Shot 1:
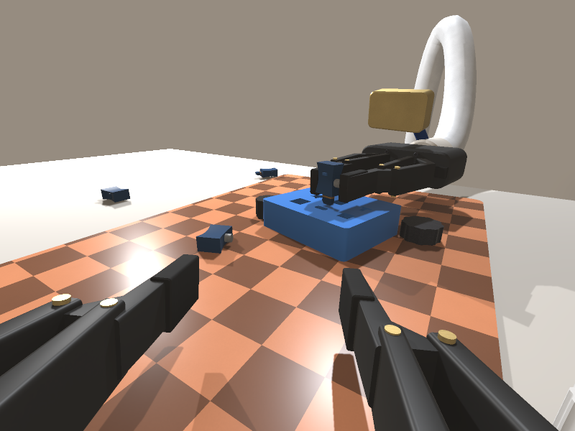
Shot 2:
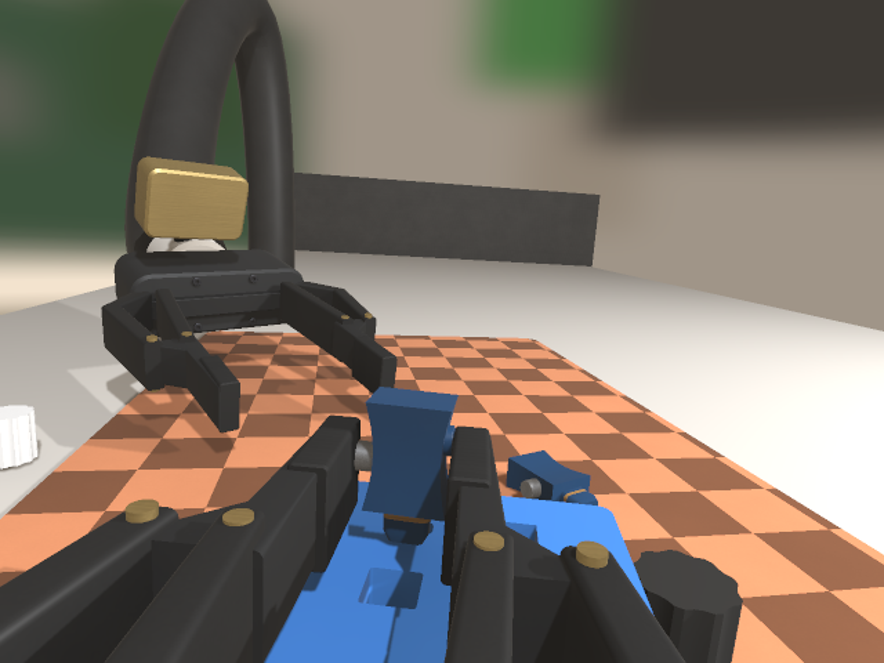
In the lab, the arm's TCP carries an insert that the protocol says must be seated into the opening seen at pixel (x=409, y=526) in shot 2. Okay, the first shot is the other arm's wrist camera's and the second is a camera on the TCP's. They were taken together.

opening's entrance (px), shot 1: [321, 208]
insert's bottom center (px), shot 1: [327, 203]
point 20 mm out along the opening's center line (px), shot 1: [322, 185]
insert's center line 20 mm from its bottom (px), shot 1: [329, 181]
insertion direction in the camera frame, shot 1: [-0.01, 0.94, 0.34]
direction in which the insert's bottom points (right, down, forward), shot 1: [-0.01, 0.94, 0.34]
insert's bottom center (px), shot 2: [406, 538]
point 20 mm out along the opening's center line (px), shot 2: [413, 454]
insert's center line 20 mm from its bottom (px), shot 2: [410, 462]
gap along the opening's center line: 1.8 mm
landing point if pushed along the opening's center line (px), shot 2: [405, 545]
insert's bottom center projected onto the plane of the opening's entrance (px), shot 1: [327, 205]
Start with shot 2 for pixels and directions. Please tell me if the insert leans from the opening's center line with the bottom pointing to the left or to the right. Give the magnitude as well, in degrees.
0°
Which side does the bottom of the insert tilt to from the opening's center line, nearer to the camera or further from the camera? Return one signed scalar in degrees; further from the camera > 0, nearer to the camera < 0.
0
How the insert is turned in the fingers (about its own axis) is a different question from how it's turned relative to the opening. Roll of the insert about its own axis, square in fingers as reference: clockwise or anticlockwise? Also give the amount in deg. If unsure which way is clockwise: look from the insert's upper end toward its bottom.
clockwise, 4°
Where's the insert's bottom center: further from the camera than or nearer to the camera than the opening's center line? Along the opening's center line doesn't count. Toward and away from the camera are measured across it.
nearer
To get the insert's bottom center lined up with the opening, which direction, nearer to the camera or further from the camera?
further
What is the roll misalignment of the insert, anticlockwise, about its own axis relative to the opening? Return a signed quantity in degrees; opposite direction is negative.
-3
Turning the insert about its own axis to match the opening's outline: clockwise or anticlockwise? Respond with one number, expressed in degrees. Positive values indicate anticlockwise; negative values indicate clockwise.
3
